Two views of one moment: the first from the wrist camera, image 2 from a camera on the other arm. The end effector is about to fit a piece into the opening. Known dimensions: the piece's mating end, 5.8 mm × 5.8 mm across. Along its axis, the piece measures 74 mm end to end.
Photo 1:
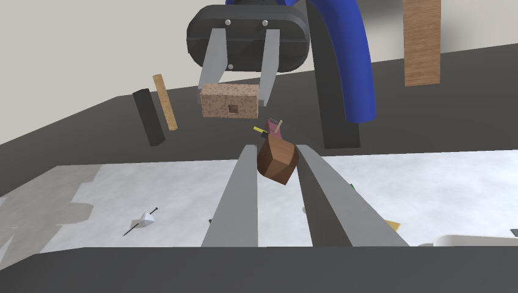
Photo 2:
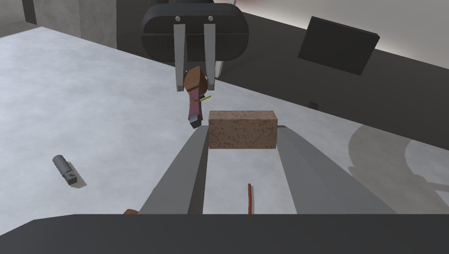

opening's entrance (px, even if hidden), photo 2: (236, 127)
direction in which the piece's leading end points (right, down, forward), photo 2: [0.08, 0.60, -0.79]

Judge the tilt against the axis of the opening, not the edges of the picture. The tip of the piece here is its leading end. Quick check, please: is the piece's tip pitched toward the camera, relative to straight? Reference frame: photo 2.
No

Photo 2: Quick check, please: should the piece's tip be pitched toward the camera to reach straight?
Yes
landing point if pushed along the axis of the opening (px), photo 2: (193, 130)
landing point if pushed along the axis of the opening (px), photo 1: (272, 113)
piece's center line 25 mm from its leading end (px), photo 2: (195, 103)
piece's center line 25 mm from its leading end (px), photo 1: (273, 135)
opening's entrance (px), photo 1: (233, 109)
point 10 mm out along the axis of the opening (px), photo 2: (236, 121)
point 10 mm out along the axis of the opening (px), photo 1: (231, 117)

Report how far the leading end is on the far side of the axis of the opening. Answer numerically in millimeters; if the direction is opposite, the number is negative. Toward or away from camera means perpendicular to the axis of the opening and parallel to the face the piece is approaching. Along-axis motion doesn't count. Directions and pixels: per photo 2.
4.9

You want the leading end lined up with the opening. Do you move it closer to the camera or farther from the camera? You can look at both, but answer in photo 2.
closer
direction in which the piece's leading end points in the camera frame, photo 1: [-0.01, -0.35, 0.94]

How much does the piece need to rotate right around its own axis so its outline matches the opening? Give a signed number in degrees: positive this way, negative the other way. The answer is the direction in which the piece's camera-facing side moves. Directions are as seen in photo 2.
25

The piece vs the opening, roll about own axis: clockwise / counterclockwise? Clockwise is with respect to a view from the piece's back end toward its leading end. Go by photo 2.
clockwise

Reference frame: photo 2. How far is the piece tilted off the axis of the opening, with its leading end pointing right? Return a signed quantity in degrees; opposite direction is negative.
6

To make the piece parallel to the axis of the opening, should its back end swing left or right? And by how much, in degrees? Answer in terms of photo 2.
6° right
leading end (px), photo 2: (195, 124)

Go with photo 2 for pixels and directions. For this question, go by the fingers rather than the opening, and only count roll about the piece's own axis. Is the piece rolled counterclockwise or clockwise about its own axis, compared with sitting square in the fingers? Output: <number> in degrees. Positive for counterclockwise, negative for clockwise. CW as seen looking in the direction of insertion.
-25
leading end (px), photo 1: (271, 123)
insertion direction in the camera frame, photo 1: [0.07, -0.60, 0.79]

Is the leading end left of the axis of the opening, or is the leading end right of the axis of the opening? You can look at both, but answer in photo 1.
right
